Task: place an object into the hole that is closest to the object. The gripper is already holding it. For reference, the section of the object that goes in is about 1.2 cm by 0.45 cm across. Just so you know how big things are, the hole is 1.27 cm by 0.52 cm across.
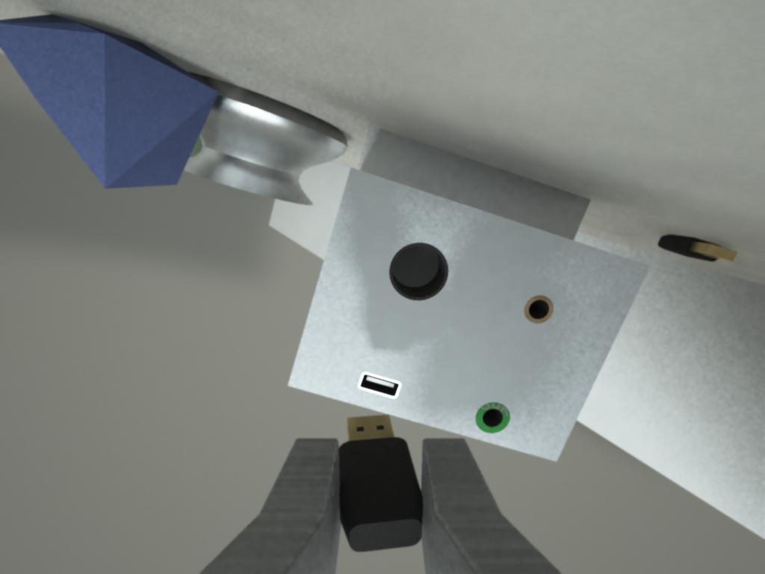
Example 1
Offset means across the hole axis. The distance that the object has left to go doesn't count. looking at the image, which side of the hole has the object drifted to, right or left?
left
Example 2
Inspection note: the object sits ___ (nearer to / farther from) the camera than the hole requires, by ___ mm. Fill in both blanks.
Nearer to, 1 mm
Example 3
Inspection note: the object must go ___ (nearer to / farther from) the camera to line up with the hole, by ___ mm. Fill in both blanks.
Farther from, 1 mm
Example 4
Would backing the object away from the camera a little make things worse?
No
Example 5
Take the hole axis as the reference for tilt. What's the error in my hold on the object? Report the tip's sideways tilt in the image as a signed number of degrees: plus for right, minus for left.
-7.1°
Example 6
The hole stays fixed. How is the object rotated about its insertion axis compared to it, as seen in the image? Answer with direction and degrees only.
counterclockwise 17.6 degrees
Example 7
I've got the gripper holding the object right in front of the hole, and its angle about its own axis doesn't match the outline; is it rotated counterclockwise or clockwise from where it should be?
It's rotated 17.6° counterclockwise from where it should be.
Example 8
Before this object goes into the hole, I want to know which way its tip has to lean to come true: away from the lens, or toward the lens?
Away from the lens
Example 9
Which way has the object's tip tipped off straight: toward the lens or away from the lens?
Toward the lens, by 2.6°.
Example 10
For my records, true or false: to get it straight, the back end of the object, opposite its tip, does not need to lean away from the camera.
True
